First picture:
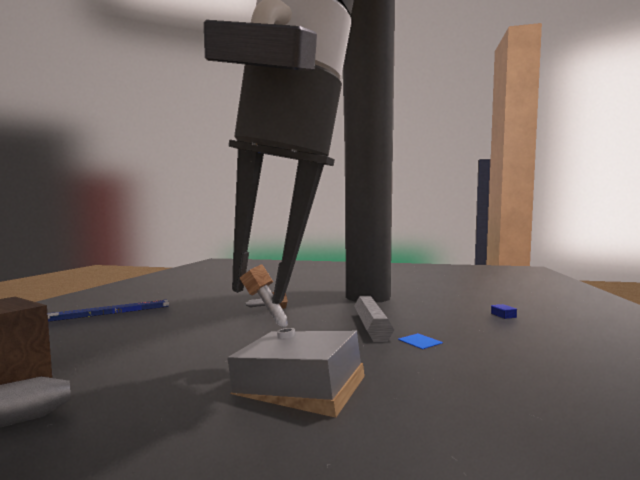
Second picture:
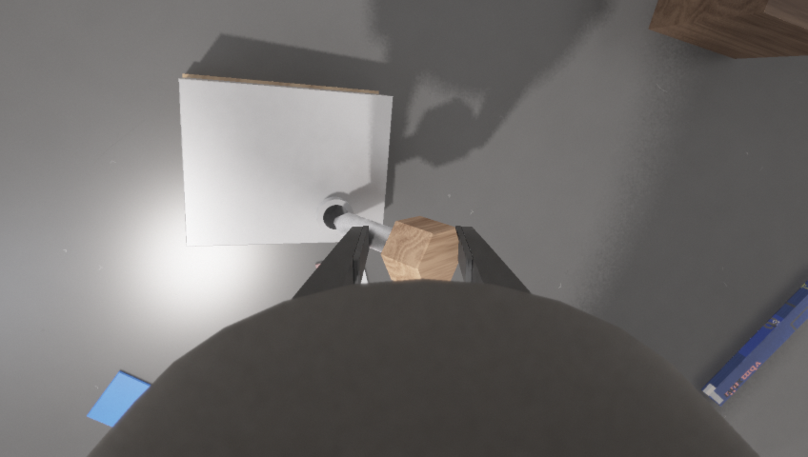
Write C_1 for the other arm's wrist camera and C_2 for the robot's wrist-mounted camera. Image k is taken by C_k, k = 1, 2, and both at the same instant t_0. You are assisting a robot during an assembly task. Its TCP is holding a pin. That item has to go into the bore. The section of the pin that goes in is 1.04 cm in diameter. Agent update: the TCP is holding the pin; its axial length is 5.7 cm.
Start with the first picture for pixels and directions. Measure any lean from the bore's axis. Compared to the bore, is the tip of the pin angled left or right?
Right.
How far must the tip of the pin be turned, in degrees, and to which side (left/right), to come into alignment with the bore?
24 degrees, left
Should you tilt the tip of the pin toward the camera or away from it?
away
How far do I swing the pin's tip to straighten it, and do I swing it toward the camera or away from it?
15°, away from the camera
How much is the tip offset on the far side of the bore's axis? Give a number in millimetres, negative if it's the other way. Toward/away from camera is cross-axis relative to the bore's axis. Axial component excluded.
+0.9
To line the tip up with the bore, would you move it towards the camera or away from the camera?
Towards
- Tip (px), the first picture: (285, 326)
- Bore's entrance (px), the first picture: (285, 330)
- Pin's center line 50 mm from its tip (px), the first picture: (255, 278)
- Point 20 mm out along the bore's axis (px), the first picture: (282, 307)
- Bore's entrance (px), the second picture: (335, 217)
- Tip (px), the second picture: (337, 221)
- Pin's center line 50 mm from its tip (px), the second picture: (426, 255)
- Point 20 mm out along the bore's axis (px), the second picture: (345, 231)
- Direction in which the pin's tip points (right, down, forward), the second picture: [-0.73, -0.24, 0.63]
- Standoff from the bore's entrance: 3.0 mm
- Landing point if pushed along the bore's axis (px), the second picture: (336, 219)
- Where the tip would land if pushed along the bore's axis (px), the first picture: (286, 330)
